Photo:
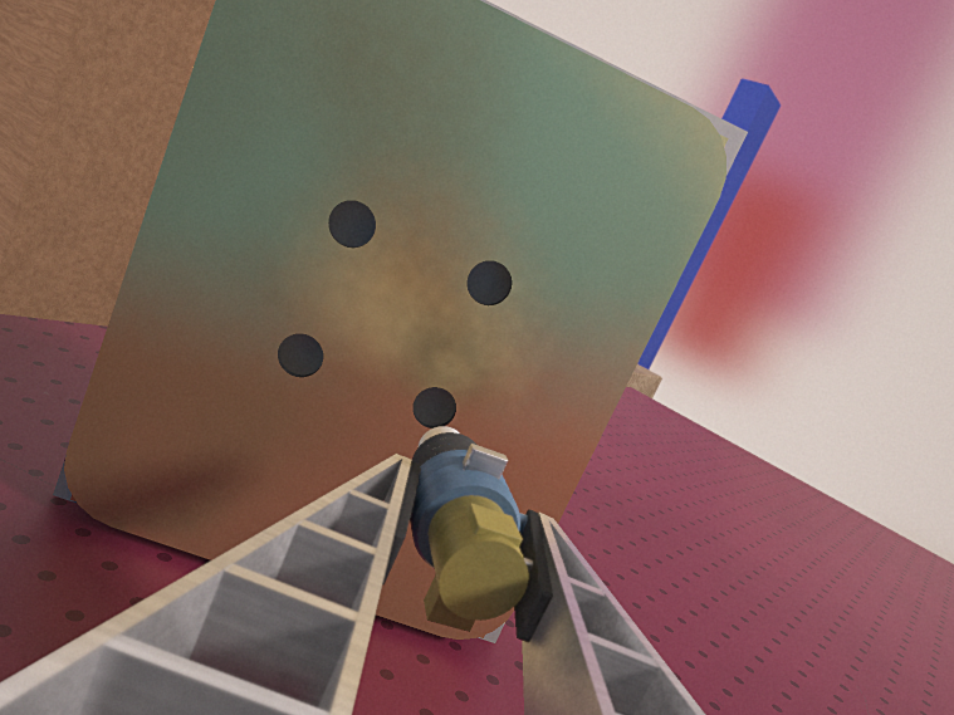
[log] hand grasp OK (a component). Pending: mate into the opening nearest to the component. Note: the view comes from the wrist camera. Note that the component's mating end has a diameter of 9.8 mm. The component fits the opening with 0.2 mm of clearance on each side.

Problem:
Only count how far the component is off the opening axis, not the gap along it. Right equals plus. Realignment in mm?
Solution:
-0.8 mm
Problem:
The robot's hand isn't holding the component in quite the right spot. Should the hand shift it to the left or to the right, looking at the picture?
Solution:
It should shift it to the left.
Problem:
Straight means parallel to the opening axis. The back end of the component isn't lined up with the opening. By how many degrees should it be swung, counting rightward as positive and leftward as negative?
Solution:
-5°
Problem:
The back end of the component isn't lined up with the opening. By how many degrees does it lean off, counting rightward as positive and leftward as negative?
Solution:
+5°
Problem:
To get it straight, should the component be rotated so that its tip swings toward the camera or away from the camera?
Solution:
Away from the camera
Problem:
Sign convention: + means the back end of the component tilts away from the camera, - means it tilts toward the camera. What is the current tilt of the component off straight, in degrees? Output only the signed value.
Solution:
+3
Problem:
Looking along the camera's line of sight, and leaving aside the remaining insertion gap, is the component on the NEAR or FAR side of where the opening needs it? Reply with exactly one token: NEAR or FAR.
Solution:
FAR
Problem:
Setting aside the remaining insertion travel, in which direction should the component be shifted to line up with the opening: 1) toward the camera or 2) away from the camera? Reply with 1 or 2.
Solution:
1
